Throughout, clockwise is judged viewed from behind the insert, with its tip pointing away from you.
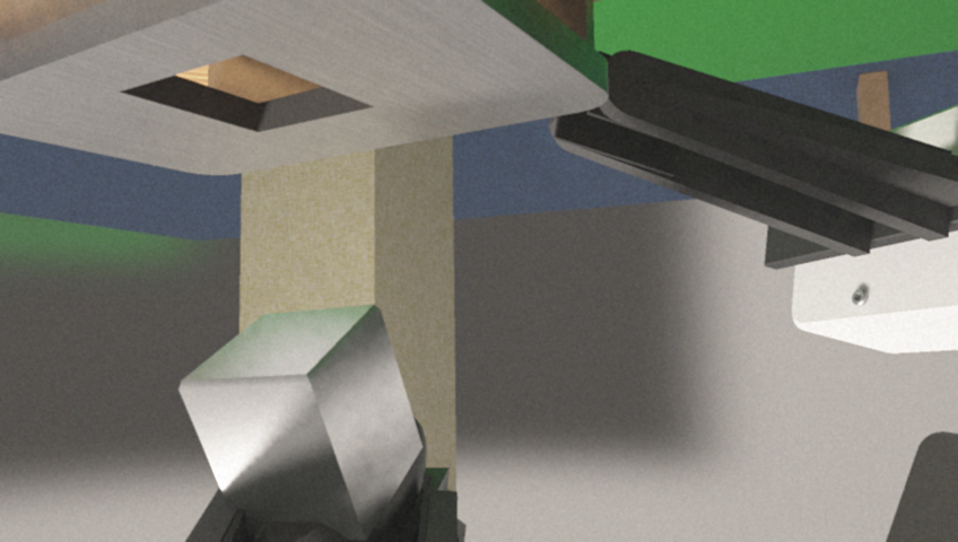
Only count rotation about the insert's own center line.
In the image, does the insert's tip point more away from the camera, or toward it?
Toward
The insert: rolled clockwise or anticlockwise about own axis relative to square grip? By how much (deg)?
18.6 degrees anticlockwise
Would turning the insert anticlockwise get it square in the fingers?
No
